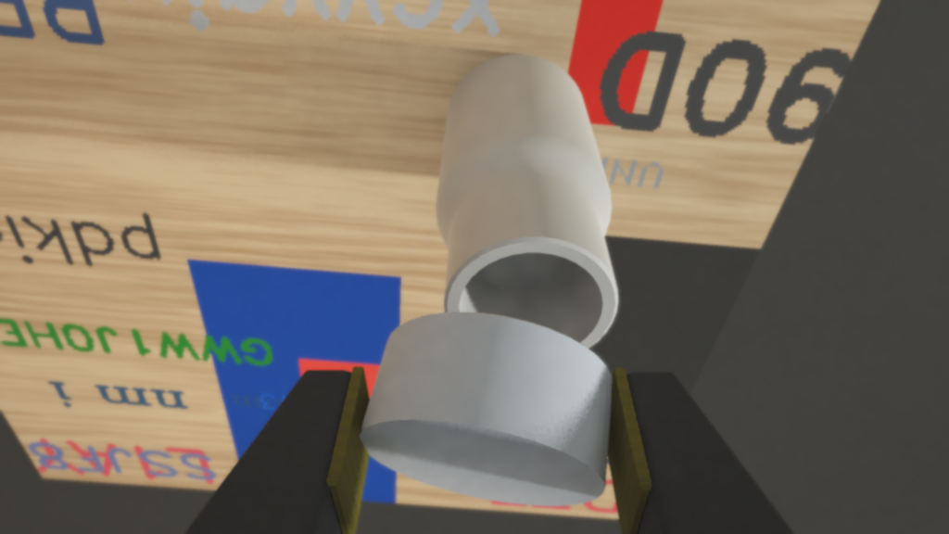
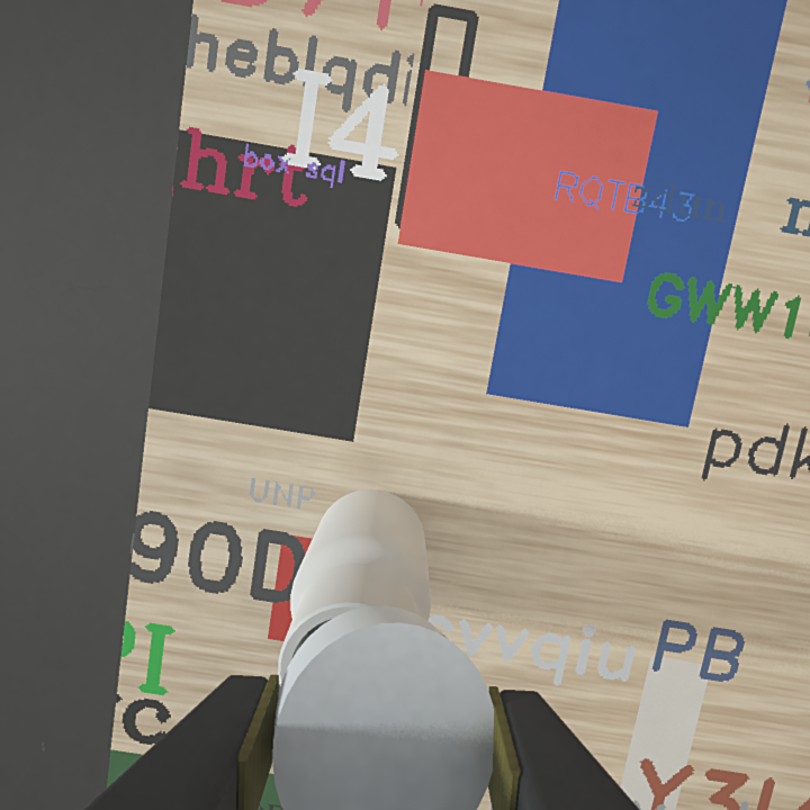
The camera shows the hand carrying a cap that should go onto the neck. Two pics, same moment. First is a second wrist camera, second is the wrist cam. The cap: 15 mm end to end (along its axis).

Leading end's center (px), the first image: [497, 369]
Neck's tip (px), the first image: [530, 309]
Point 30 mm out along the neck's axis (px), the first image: [543, 471]
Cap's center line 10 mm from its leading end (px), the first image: [485, 433]
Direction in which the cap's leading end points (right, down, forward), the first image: [0.20, -0.82, 0.54]
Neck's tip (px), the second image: [349, 672]
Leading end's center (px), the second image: [374, 706]
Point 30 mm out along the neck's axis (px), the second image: [328, 799]
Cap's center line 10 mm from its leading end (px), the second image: [383, 729]
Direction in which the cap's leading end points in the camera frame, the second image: [-0.20, 0.17, 0.97]
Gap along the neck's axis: 0.0117 m
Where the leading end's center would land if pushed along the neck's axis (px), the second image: [378, 666]
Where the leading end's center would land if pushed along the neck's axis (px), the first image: [496, 316]

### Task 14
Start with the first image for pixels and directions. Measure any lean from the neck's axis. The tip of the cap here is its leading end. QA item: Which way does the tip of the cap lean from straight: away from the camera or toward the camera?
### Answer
The tip leans 17° toward the camera.

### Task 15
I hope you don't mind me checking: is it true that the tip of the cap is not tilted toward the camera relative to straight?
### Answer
No

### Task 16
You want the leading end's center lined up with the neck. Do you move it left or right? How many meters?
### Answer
0.0056 m right

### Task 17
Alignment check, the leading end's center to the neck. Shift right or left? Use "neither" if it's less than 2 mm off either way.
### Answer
Right

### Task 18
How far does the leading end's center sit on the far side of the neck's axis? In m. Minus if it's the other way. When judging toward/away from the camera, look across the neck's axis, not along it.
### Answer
0.0011

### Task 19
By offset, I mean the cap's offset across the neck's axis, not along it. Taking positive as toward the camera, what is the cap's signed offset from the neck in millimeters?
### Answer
-1.1 mm

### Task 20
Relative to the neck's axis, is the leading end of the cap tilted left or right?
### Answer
Right

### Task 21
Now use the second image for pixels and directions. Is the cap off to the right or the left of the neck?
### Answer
It's off to the right.

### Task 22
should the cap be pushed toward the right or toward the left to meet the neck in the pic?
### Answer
toward the left
